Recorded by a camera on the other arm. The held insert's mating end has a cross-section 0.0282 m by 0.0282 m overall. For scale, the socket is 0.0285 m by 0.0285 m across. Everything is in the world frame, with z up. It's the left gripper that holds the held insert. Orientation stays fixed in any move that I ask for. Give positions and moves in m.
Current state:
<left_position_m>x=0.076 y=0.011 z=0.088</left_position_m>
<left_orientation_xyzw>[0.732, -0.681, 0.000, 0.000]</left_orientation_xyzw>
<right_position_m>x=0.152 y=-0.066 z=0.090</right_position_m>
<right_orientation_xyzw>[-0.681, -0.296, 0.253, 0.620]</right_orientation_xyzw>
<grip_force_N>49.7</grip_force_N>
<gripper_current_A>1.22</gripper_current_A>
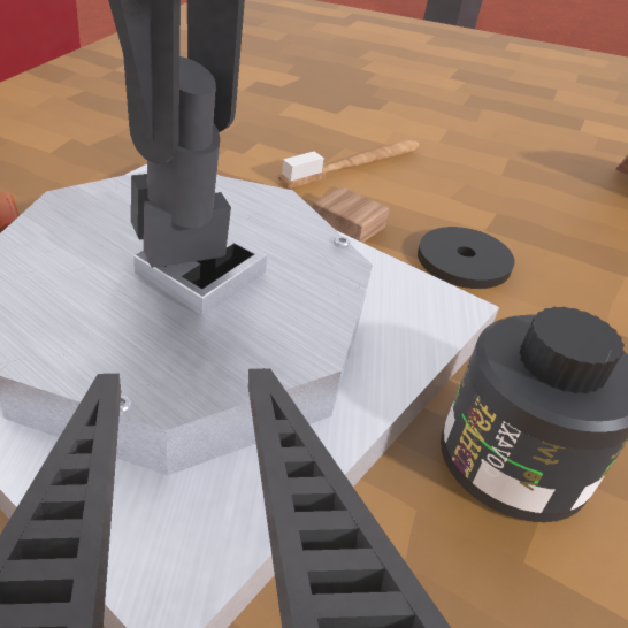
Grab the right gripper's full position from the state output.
x=0.152 y=-0.066 z=0.090
